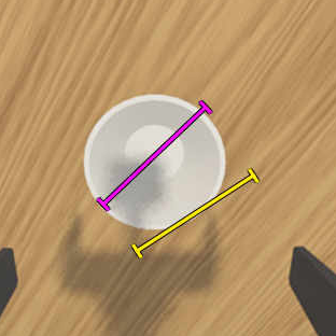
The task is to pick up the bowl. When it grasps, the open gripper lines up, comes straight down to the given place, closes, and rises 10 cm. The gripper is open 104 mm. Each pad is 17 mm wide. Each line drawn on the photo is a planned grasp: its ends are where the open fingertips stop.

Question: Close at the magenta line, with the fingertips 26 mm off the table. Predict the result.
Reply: It's held firmly, and lifts cleanly.
